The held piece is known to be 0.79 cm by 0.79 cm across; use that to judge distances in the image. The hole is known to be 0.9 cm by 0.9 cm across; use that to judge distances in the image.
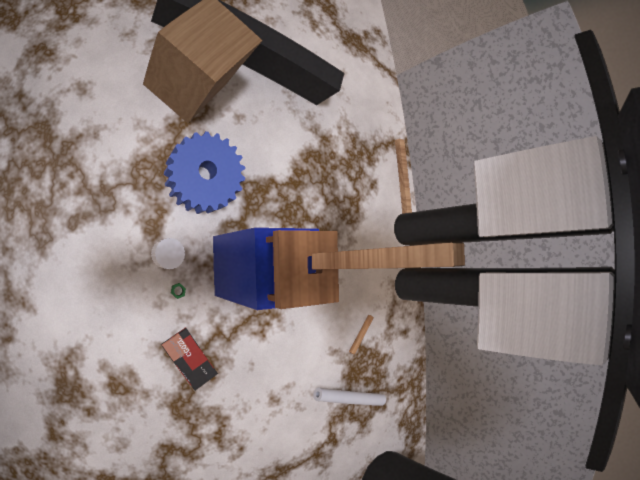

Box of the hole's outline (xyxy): [307, 255, 322, 274]

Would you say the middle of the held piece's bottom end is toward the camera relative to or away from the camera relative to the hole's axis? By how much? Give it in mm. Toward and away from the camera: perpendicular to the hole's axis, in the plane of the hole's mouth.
Away, 1 mm
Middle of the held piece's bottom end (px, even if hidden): x=318, y=261
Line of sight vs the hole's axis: 34°
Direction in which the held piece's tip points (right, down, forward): [-0.57, 0.07, 0.82]
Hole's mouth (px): x=315, y=264
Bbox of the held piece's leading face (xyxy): [312, 254, 324, 268]
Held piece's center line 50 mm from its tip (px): x=390, y=258
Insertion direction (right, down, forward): [-0.57, 0.05, 0.82]

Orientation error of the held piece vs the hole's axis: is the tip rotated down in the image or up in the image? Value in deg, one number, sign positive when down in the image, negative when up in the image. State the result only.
1

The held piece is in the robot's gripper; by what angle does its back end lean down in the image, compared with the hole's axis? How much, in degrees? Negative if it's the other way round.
-1
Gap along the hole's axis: 1 mm
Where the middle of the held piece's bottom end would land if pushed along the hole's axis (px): x=316, y=261
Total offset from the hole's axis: 2 mm
